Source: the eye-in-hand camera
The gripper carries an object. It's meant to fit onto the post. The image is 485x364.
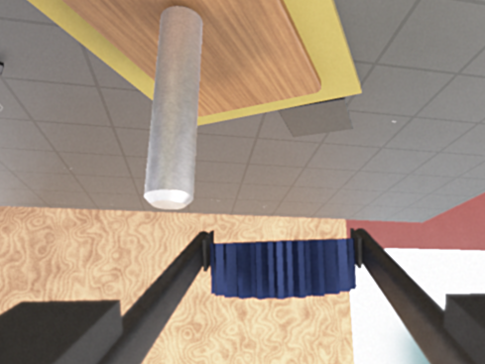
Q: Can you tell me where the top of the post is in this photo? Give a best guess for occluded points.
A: [168, 204]
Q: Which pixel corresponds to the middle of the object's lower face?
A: [282, 240]
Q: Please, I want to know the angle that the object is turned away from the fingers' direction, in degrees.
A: 77.2°
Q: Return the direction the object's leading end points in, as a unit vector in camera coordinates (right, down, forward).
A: [-0.04, -0.99, 0.10]
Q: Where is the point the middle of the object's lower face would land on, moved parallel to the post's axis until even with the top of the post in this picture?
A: [281, 220]
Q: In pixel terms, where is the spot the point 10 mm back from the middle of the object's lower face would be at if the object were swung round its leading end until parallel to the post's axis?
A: [282, 273]
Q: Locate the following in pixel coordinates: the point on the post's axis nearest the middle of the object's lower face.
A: [166, 228]
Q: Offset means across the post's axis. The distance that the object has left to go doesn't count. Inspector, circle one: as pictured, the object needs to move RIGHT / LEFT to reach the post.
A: Left
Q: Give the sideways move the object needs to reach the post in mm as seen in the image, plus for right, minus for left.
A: -32.6 mm
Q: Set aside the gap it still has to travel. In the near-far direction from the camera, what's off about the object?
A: It's too far from the camera.
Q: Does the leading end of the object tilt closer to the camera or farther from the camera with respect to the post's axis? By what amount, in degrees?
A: closer, 12.4°
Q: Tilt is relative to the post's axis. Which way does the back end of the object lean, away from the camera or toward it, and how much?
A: Away from the camera, 12.4 degrees.
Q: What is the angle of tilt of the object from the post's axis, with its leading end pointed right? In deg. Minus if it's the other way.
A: -2.7
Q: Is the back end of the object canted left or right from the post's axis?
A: right
